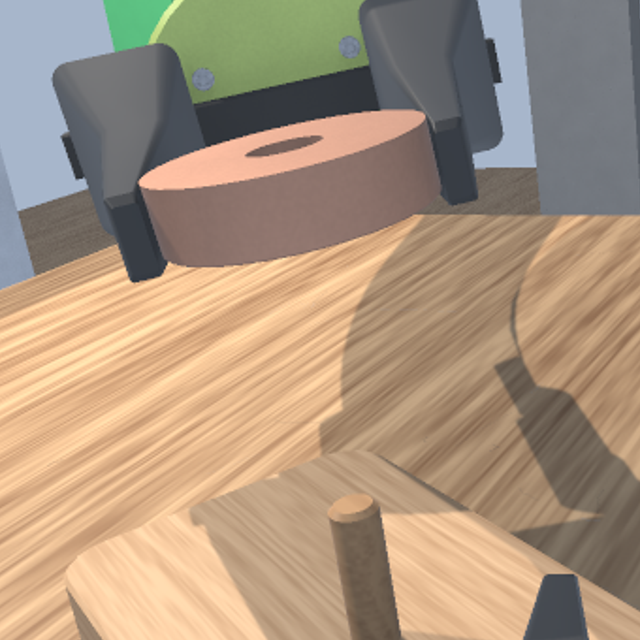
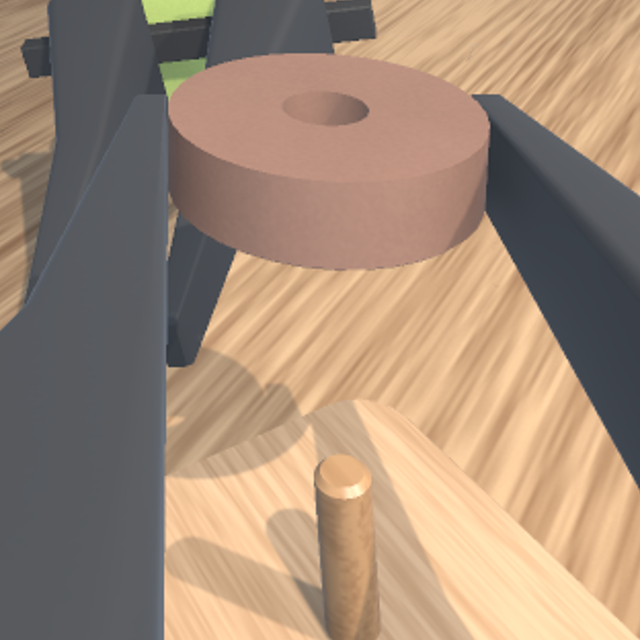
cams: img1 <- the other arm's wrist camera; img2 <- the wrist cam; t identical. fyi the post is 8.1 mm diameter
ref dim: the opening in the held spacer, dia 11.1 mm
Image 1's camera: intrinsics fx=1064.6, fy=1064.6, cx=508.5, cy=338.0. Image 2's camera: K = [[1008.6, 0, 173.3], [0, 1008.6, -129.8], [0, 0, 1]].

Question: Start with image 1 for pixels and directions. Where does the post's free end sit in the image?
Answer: [352, 503]

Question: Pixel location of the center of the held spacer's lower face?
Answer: [304, 218]

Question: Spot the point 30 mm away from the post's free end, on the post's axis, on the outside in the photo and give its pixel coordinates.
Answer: [320, 322]

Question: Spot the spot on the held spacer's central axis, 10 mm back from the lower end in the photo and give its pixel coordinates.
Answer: [285, 150]

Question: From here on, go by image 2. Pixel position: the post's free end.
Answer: [342, 470]

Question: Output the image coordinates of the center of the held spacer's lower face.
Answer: [323, 184]

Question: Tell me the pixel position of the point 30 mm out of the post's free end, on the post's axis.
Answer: [328, 275]

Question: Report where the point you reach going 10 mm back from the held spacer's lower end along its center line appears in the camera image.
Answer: [325, 112]

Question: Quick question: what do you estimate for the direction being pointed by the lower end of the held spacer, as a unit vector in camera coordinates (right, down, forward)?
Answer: [0.00, 0.99, 0.17]

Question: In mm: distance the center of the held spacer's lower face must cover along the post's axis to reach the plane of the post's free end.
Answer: 45 mm

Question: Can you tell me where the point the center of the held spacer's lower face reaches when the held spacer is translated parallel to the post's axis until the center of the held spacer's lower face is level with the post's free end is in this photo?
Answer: [344, 488]

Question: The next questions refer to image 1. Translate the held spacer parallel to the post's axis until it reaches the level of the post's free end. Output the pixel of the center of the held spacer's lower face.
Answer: [352, 494]

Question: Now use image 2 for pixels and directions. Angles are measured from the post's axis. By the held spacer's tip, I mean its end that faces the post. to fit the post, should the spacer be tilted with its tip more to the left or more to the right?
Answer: right

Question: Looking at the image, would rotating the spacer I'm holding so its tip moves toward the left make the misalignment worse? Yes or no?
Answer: Yes

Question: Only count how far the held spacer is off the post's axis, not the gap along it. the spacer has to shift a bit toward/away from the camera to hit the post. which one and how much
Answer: away, 3 mm

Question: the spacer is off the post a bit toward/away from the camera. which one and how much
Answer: toward, 3 mm

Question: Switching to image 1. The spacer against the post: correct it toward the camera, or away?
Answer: toward the camera

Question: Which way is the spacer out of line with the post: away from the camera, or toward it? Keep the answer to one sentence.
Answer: It is out of line away from the camera.
